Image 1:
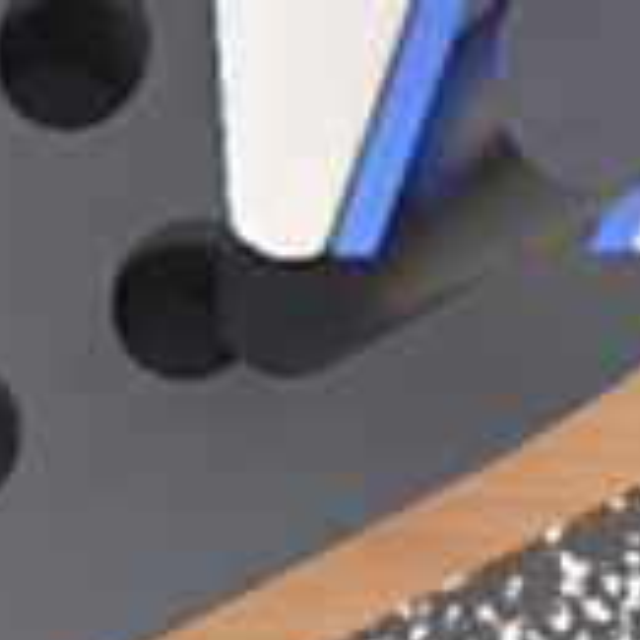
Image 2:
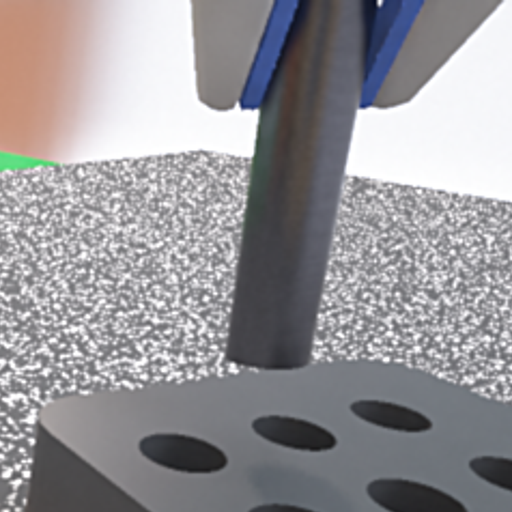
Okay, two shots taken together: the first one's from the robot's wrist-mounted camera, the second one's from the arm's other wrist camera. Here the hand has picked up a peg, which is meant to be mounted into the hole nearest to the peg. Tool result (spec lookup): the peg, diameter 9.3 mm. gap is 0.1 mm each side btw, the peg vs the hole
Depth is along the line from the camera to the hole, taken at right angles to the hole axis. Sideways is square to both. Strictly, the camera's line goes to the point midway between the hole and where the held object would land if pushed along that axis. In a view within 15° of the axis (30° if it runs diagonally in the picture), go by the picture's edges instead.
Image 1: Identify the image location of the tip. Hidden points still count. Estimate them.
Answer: (296, 293)

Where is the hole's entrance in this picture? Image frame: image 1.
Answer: (189, 300)

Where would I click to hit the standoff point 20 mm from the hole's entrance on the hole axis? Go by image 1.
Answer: (252, 187)

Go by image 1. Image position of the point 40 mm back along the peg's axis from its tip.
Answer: (621, 56)

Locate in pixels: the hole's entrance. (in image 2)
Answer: (293, 432)

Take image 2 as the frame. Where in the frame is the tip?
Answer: (266, 357)

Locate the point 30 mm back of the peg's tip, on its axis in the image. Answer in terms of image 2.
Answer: (316, 55)

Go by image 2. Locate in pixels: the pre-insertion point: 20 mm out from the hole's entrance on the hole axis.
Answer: (349, 258)

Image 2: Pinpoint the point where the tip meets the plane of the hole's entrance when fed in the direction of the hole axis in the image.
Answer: (247, 422)

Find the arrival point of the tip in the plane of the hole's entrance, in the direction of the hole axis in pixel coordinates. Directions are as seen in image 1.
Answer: (268, 331)

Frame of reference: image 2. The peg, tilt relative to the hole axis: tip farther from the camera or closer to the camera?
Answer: Closer

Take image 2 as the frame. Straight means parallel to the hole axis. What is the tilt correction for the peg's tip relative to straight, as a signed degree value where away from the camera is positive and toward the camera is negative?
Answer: +2°

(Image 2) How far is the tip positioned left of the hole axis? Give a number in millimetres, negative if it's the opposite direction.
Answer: 5.2

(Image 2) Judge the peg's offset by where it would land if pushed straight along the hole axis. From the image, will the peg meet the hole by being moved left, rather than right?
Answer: No

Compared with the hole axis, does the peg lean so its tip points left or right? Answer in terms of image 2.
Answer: Right

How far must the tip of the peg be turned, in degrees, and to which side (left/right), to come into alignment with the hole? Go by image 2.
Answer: 6 degrees, left

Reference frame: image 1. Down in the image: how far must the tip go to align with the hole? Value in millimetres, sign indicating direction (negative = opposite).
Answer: -2.0

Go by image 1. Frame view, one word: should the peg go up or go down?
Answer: up
